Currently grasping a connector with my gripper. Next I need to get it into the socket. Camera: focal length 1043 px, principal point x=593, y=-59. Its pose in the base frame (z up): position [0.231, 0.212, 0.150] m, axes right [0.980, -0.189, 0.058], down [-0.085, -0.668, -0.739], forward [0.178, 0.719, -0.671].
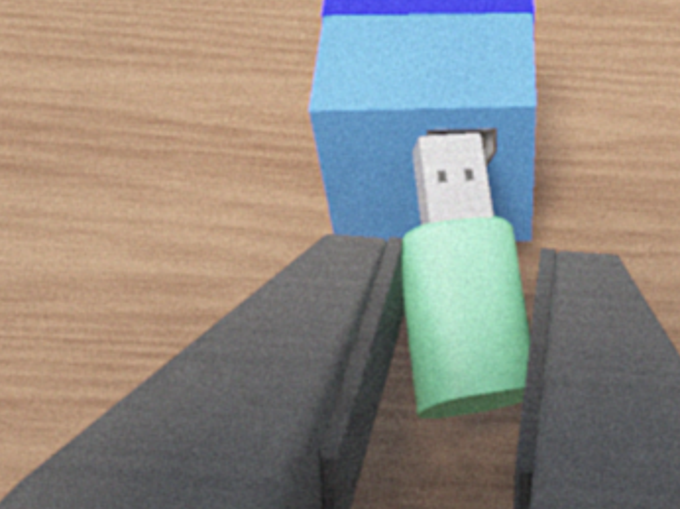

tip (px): x=443, y=145
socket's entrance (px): x=462, y=148
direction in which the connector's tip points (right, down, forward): [-0.20, -0.83, 0.53]
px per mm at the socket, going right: 7.3
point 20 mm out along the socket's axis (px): x=459, y=281
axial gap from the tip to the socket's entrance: 2.6 mm
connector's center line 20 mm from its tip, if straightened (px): x=437, y=283
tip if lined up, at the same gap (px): x=462, y=163
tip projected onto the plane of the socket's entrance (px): x=444, y=130
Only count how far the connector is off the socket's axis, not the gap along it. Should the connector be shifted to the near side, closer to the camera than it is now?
No
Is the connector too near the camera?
Yes
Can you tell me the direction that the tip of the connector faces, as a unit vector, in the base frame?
[-0.04, 0.97, 0.24]
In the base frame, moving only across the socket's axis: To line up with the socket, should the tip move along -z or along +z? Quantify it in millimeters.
4.1 mm -z
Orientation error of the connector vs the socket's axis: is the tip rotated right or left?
left
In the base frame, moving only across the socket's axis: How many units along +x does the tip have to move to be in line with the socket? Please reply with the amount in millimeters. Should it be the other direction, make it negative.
2.3
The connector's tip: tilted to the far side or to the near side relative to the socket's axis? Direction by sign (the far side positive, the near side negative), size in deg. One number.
-13.9
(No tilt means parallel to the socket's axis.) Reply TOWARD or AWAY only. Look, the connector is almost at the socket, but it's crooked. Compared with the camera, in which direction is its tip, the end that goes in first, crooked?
TOWARD
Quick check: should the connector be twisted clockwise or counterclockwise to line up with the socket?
counterclockwise
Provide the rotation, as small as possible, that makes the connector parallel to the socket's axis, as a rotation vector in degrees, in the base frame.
[-14, 2, -9]
